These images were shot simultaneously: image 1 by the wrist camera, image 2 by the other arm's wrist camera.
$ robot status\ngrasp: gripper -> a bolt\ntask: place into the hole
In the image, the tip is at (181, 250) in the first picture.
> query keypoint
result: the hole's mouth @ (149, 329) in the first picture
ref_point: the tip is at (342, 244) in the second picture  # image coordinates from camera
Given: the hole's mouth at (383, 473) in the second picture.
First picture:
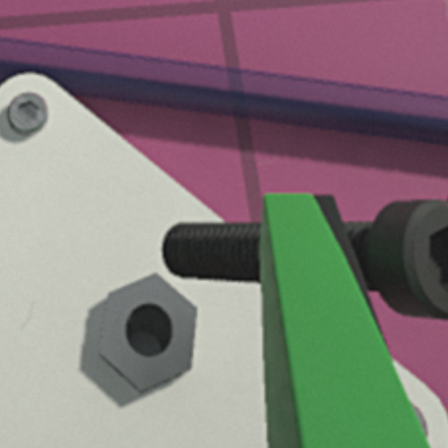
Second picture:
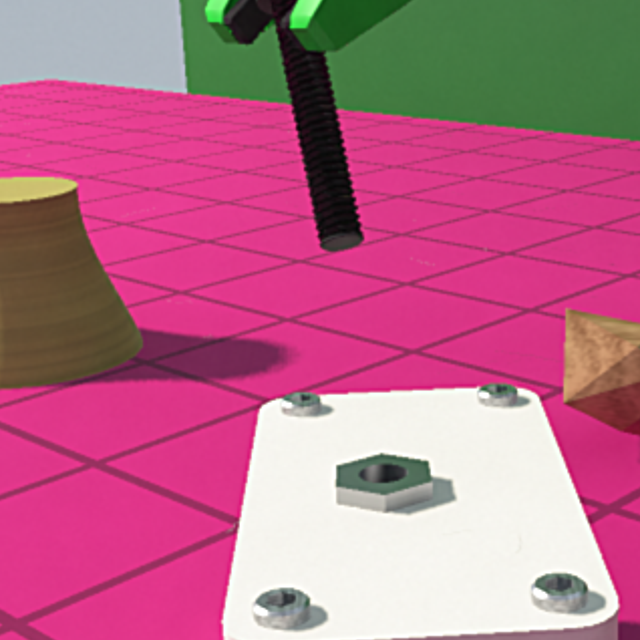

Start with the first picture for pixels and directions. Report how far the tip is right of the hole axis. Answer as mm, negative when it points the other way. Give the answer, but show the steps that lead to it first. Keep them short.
Tip at (181, 250), hole at (149, 329)
Gap along the axis ≈ 26.7 mm
Pushed straight in, it lands at (163, 302)
Its miss has a component of 14.7 px right
Scale that way ≈ 8.58 px/mm
Offset = 14.7 / 8.58 = 1.7 mm
Answer: 1.7

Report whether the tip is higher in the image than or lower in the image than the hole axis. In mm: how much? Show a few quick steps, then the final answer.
Tip at (181, 250), hole at (149, 329)
Gap along the axis ≈ 26.7 mm
Pushed straight in, it lands at (163, 302)
Its miss has a component of 27.2 px up in the image
Scale that way ≈ 9.58 px/mm
Offset = 27.2 / 9.58 = 2.8 mm
Answer: 2.8 mm higher

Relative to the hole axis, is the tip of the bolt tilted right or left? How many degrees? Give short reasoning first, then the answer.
Tip at (181, 250)
30 mm back along its center line: (415, 257)
If it were straight, that would be at (213, 153)
The difference has a component of 205.0 px right
At about 13.8 px/mm, that's 205.0 / 13.8 = 14.9 mm
Its top leans asin(14.9 / 30) = 30° that way, so its tip points left
Answer: 30 deg left

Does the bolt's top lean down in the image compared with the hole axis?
Yes
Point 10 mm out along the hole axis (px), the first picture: (153, 314)
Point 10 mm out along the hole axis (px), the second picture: (379, 389)
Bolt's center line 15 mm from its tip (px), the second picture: (315, 114)
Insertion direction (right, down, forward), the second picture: [0.02, 0.95, 0.30]
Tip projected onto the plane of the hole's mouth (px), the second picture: (353, 476)

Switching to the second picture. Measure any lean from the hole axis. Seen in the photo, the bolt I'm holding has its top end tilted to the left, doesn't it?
Yes

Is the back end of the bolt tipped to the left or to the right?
left
